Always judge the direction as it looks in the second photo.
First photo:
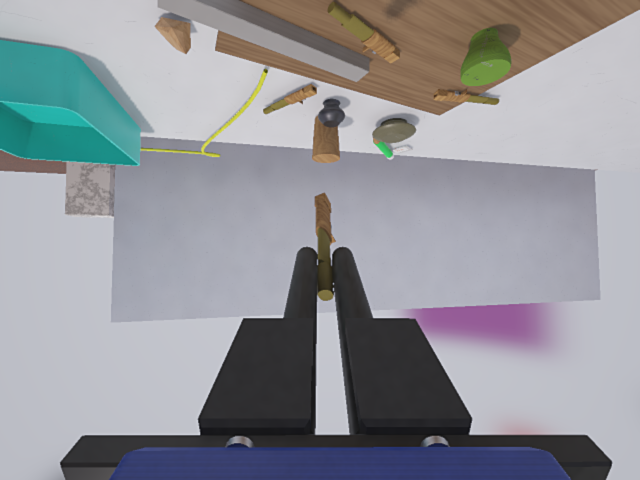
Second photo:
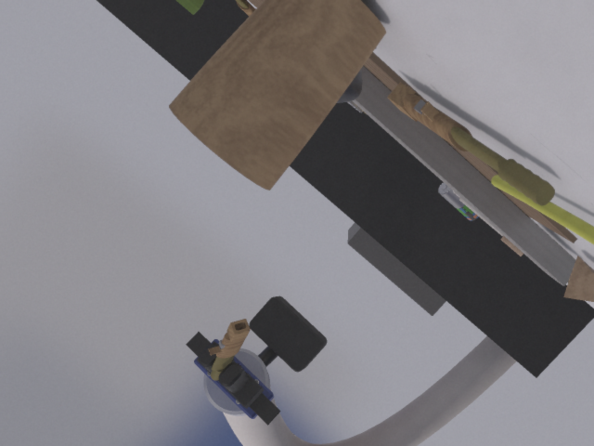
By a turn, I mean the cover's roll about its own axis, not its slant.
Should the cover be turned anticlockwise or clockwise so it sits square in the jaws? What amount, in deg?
anticlockwise, 26 degrees
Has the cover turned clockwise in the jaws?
yes
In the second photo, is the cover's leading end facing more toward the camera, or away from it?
toward
